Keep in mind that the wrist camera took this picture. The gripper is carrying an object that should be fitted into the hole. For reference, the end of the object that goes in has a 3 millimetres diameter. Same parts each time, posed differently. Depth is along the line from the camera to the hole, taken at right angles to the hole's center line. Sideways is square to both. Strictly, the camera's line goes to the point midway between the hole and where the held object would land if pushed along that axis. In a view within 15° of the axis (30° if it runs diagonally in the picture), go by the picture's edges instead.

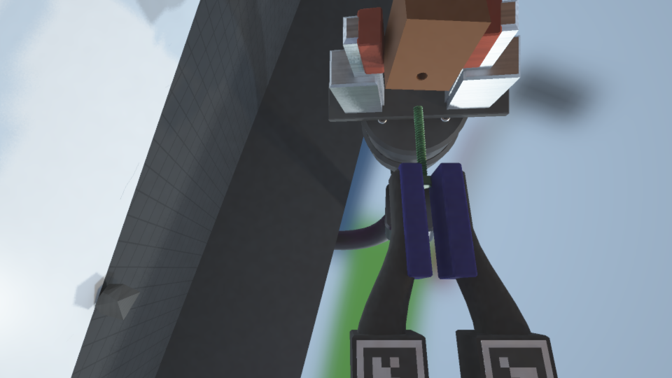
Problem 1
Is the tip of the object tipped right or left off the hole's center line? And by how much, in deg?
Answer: right, 2 deg
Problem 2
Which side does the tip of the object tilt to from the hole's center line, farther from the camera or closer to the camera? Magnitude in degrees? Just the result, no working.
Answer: closer, 5 deg
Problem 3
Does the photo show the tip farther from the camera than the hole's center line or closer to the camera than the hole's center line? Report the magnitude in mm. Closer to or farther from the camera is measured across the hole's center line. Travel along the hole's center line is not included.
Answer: 0.0 mm
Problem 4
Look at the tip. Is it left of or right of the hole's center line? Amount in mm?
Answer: left, 2.2 mm
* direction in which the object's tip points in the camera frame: [0.00, -0.97, 0.25]
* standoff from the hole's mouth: 11.7 mm

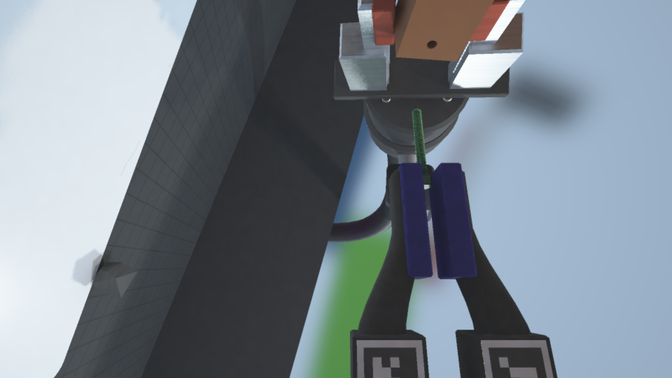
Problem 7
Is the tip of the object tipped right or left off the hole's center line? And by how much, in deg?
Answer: left, 1 deg
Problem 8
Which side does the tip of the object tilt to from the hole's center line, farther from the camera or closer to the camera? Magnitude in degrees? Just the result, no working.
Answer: closer, 1 deg
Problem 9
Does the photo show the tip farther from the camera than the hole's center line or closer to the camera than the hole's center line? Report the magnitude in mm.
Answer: farther, 0.2 mm
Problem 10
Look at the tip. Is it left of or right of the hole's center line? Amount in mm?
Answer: left, 7.1 mm
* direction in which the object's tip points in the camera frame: [0.00, -0.94, 0.33]
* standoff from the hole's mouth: 25.5 mm

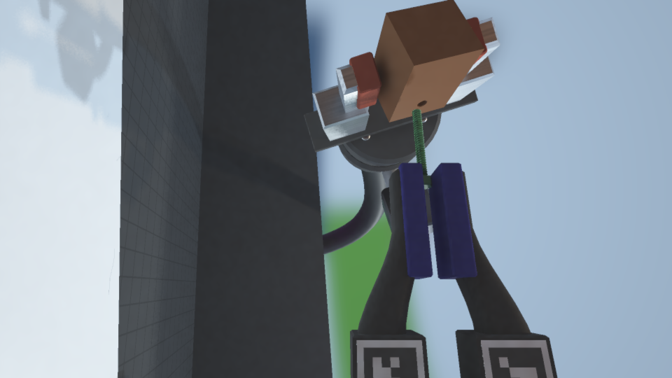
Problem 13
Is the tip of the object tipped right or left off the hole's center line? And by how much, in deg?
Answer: right, 17 deg
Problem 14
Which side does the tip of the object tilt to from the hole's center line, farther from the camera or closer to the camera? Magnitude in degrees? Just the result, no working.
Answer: farther, 10 deg
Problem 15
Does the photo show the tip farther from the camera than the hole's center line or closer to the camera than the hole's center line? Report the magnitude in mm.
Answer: closer, 6.7 mm
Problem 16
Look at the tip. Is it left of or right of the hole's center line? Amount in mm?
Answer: left, 2.6 mm
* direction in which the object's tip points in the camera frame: [0.00, -0.94, 0.33]
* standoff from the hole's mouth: 4.4 mm

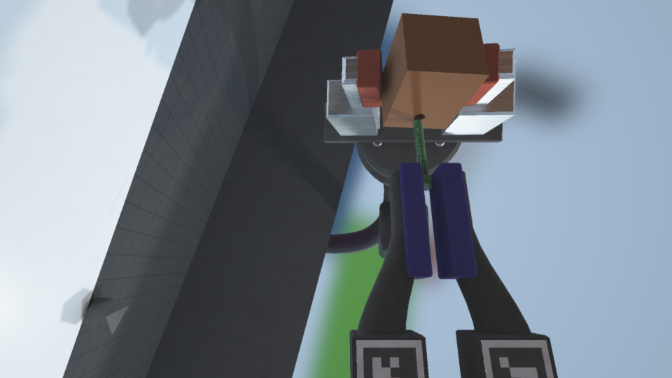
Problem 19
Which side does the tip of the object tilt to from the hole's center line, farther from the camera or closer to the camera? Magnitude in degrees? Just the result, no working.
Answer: farther, 13 deg
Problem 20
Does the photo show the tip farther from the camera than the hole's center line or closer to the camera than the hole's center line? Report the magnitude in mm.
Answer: farther, 2.1 mm
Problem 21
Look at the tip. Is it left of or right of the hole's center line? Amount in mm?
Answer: left, 0.7 mm
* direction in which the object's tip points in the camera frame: [0.06, -0.85, 0.53]
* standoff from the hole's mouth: 0.4 mm

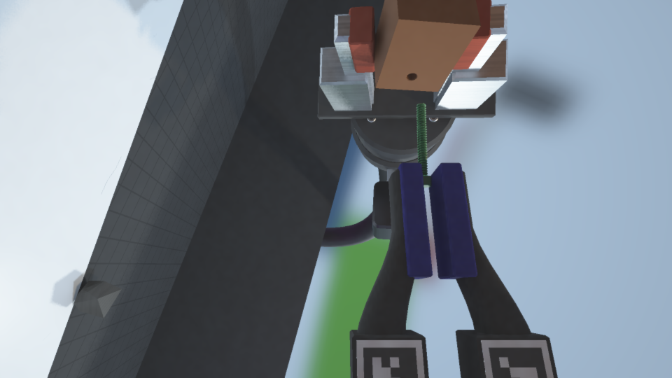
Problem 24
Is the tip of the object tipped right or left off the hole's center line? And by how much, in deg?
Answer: right, 4 deg
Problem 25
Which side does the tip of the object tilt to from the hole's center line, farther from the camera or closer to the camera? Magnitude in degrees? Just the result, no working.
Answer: closer, 8 deg
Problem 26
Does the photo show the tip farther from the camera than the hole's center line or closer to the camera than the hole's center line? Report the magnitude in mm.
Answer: closer, 0.9 mm
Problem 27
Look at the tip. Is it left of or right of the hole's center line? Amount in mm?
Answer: right, 2.0 mm
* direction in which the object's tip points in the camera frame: [0.02, -0.98, 0.18]
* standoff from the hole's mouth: 12.0 mm

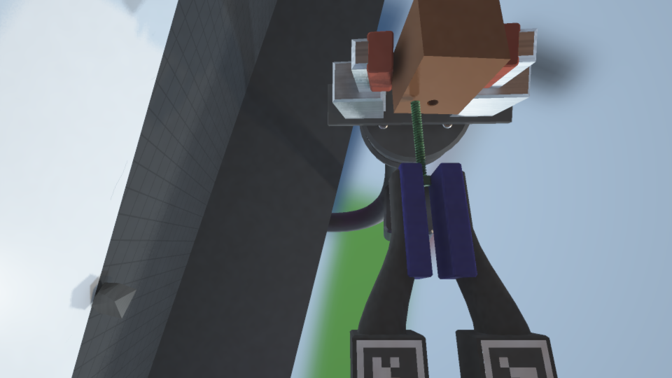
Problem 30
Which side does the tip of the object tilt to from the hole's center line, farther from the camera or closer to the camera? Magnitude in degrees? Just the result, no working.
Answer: closer, 10 deg
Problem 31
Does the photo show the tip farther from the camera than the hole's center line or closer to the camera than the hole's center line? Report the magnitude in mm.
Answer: closer, 4.7 mm
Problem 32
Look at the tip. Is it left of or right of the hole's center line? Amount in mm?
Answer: left, 5.2 mm
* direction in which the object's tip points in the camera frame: [-0.07, -0.99, 0.09]
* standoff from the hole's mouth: 1.1 mm

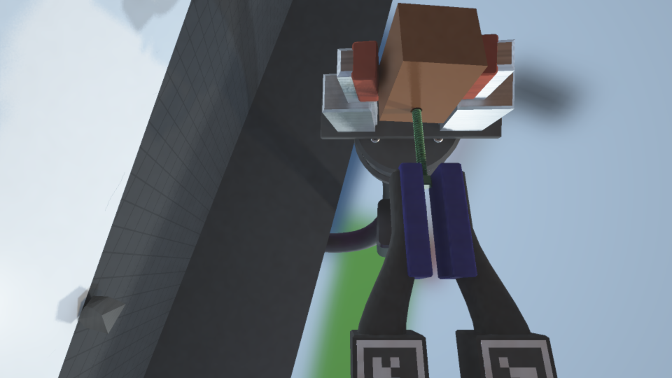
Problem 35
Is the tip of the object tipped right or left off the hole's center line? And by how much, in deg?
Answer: 0 deg
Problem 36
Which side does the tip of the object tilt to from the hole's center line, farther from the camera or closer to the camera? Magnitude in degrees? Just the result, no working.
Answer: 0 deg
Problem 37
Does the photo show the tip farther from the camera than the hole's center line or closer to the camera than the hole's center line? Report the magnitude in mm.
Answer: 0.0 mm
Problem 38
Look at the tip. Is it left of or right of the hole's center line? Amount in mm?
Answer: 0.0 mm
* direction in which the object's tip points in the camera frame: [0.00, -0.94, 0.33]
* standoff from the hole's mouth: 0.1 mm
